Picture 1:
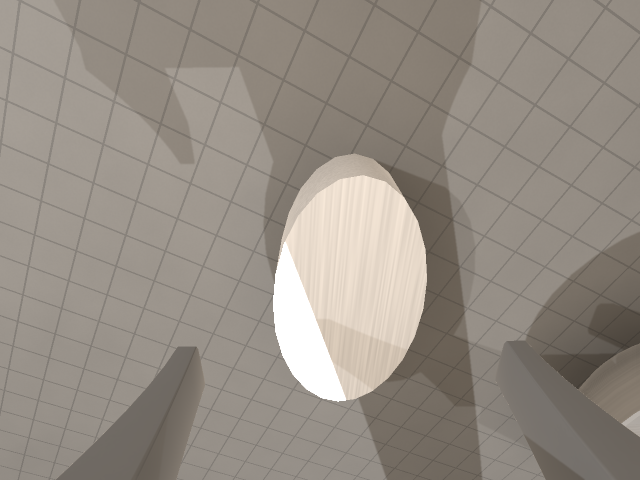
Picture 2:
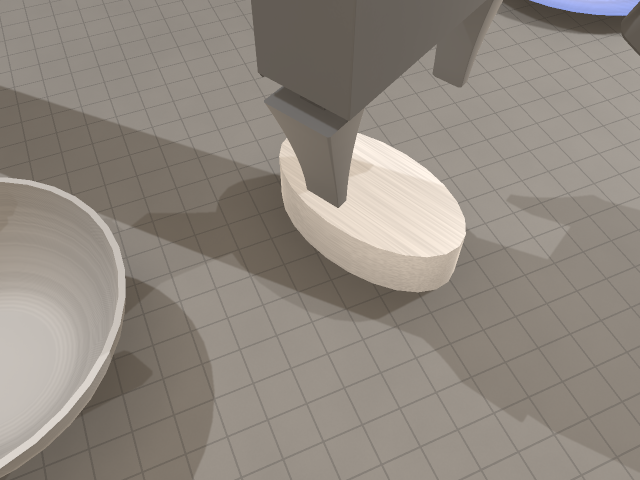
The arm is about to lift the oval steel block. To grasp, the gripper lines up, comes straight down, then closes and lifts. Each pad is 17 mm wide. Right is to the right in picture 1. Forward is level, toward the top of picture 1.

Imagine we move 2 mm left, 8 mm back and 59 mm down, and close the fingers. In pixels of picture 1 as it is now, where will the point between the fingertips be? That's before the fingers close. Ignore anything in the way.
[335, 283]

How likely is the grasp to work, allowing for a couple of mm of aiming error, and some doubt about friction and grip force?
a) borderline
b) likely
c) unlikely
b
